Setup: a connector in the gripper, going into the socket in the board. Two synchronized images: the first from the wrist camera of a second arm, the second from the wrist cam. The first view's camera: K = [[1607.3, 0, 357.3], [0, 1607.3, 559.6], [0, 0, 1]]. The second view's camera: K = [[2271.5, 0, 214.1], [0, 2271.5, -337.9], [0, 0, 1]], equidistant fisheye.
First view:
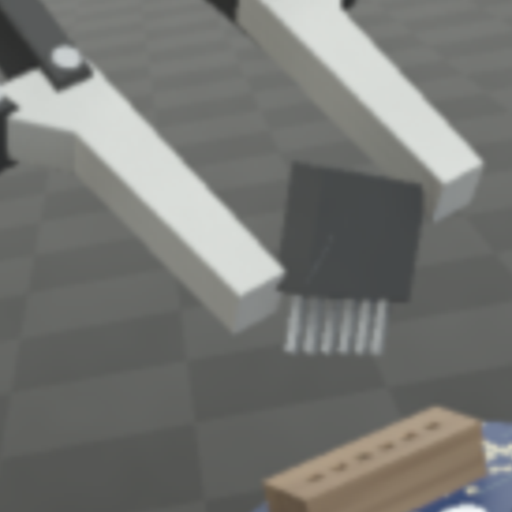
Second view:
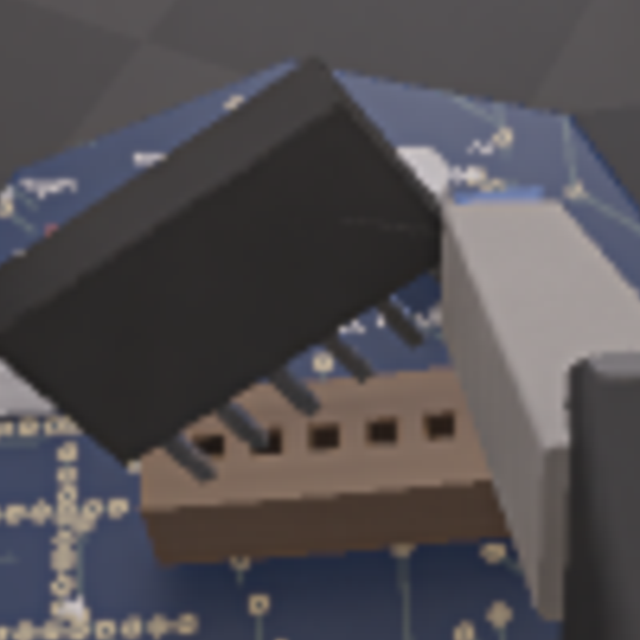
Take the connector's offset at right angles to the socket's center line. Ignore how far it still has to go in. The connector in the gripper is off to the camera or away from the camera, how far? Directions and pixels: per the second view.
To the camera, 6.3 mm.
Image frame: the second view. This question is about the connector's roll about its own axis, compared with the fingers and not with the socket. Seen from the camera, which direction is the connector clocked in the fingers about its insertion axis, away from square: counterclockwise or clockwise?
counterclockwise
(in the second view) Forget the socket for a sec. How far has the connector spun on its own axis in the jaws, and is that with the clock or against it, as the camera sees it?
19 degrees against the clock
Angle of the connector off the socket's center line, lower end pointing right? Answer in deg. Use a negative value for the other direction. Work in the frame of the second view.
22
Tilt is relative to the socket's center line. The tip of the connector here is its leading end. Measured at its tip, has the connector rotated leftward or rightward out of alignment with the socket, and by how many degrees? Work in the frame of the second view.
Rightward, 22°
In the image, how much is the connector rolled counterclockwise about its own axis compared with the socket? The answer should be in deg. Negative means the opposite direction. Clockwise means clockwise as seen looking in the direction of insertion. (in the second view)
19
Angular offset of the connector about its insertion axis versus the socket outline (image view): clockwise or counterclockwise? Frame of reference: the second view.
counterclockwise
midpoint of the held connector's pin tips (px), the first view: (336, 352)
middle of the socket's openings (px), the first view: (374, 451)
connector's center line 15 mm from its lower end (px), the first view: (349, 261)
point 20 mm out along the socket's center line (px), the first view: (357, 338)
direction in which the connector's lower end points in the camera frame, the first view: [-0.15, 0.96, 0.22]
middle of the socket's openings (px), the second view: (353, 434)
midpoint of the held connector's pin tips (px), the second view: (338, 390)
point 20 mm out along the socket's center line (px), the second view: (329, 302)
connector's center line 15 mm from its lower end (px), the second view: (245, 298)
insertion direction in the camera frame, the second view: [0.14, 0.78, 0.60]
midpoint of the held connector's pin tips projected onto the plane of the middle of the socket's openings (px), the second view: (358, 494)
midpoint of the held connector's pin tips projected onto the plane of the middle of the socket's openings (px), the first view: (350, 443)
